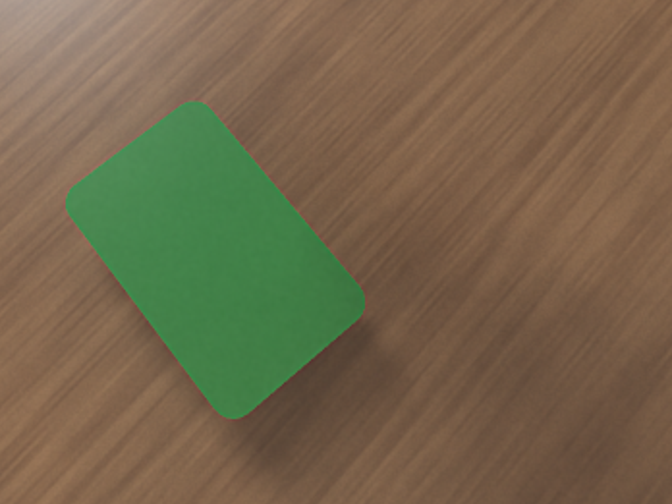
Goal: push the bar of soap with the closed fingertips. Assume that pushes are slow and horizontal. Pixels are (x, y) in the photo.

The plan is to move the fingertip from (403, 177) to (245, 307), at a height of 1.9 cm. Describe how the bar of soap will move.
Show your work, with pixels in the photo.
In the photo, it goes mostly left.
The center of mass is at (213, 254).
The push's line passes below the center of mass.
Pushing left, below the center of mass, turns it clockwise.
Answer: It slides, and turns clockwise by about 35° (seen from above).
